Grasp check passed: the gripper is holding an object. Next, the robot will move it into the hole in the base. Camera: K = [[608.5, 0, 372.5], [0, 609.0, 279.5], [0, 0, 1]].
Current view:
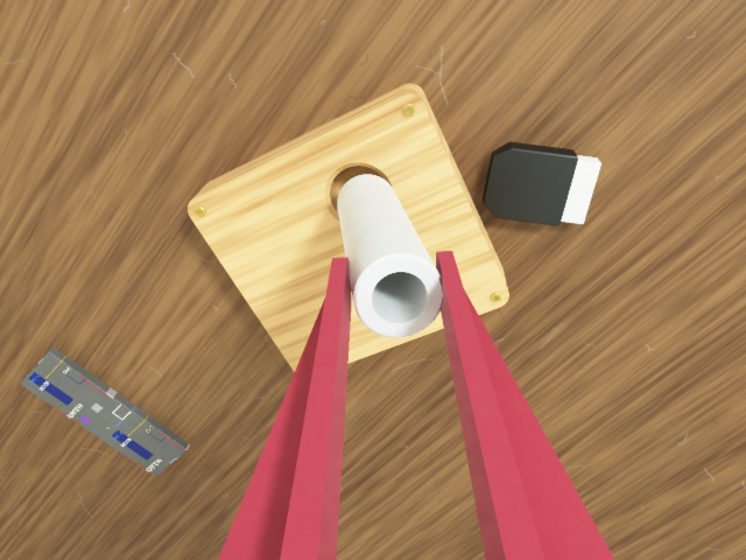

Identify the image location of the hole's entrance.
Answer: [359, 196]
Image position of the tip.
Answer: [366, 203]
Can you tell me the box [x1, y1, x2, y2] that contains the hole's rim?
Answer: [329, 167, 388, 224]
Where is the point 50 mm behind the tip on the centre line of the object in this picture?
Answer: [381, 246]
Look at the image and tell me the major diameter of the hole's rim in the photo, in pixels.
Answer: 60 px
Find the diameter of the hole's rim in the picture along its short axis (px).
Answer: 56 px
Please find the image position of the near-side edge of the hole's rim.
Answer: [365, 168]
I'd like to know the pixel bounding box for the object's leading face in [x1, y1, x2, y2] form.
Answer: [337, 174, 396, 232]
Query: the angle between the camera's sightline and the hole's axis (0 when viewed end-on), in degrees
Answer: 21°
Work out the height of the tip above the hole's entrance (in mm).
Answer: 5 mm
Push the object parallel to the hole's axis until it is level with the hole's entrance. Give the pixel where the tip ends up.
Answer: [367, 199]
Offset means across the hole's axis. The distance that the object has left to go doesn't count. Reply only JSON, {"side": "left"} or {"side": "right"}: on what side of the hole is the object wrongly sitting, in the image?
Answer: {"side": "right"}
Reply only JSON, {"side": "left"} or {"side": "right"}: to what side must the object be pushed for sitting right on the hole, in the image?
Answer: {"side": "left"}
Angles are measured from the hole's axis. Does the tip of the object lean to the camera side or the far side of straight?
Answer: It leans to the far side, by 9°.
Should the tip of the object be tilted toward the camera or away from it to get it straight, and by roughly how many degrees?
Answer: Toward the camera, 9°
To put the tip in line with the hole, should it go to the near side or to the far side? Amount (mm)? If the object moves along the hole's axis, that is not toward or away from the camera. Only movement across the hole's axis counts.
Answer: 0 mm
